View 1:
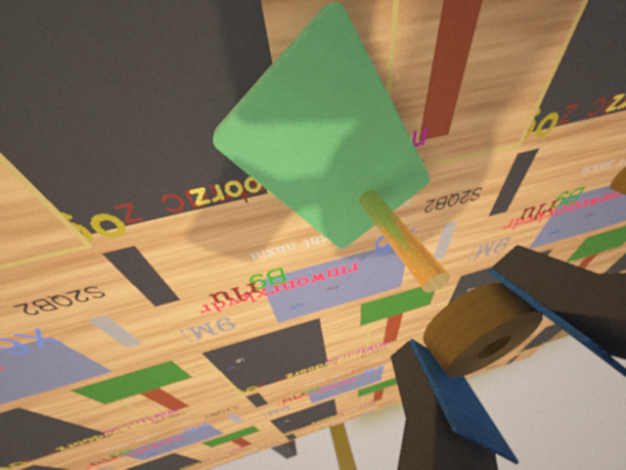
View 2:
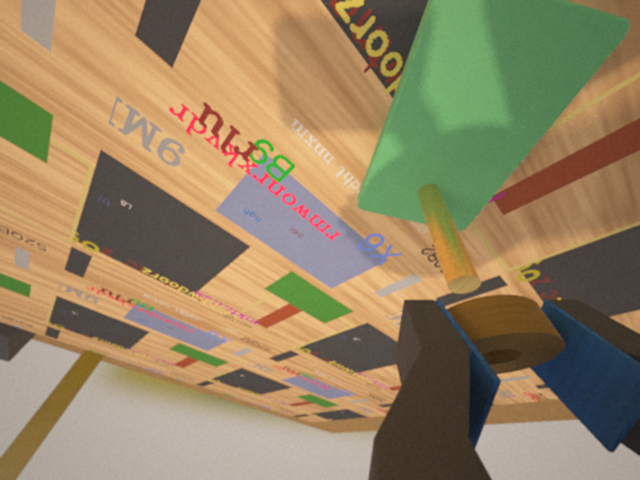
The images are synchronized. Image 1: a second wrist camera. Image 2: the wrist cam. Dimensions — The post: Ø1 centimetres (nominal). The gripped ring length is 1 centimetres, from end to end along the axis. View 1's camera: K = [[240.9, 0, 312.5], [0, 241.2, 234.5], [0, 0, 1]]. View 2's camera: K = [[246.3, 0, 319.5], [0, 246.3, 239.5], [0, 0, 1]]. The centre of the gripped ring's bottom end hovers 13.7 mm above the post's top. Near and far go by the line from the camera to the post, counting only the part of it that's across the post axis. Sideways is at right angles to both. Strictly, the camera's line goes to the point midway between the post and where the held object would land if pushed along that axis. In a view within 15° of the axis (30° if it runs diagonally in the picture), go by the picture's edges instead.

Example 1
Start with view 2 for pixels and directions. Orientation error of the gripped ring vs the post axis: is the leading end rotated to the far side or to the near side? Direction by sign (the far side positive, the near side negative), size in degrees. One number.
-3.0
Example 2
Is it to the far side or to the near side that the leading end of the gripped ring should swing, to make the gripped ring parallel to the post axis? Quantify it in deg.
Far side, 3.0°
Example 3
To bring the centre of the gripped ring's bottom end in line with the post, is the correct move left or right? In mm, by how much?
Left, 1 mm
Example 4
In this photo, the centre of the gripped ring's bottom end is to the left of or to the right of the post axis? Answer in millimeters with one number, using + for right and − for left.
1
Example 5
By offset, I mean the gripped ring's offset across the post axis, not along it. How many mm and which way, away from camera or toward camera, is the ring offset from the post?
1 mm toward the camera.
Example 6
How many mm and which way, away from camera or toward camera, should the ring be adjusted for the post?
1 mm away from the camera.
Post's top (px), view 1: (436, 282)
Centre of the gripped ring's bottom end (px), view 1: (464, 316)
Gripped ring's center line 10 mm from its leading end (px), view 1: (493, 347)
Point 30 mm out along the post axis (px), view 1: (511, 374)
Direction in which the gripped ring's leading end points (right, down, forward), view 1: [-0.30, -0.56, 0.77]
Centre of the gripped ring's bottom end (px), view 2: (481, 321)
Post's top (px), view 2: (463, 285)
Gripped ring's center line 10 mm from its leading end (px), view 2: (498, 357)
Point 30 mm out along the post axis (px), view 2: (502, 384)
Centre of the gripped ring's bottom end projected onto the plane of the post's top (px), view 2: (465, 283)
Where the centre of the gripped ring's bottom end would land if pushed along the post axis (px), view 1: (436, 281)
